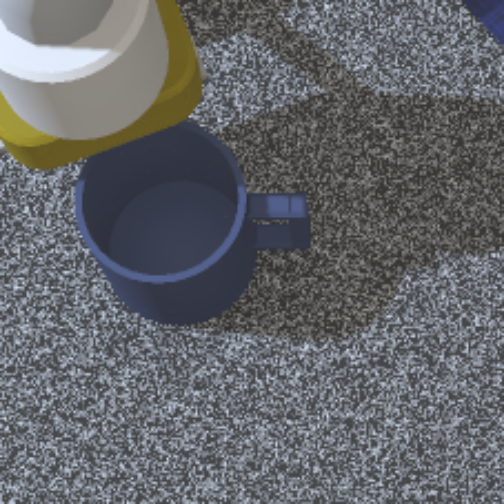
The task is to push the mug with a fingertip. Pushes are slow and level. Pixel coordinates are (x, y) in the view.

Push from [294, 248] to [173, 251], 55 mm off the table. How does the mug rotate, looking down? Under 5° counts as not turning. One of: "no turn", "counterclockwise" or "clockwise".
clockwise
